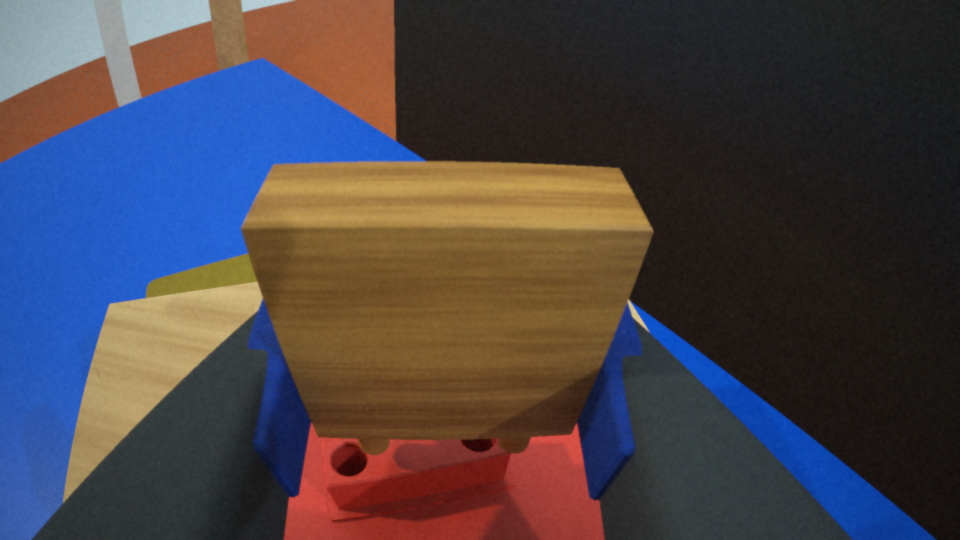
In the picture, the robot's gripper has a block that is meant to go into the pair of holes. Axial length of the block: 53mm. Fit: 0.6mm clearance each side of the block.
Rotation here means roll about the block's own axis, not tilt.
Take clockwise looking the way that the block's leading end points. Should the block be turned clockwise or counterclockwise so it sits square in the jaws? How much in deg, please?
1° clockwise

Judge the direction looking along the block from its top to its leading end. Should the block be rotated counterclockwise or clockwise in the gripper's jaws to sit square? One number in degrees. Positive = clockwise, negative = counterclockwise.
1

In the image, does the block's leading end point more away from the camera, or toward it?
Away
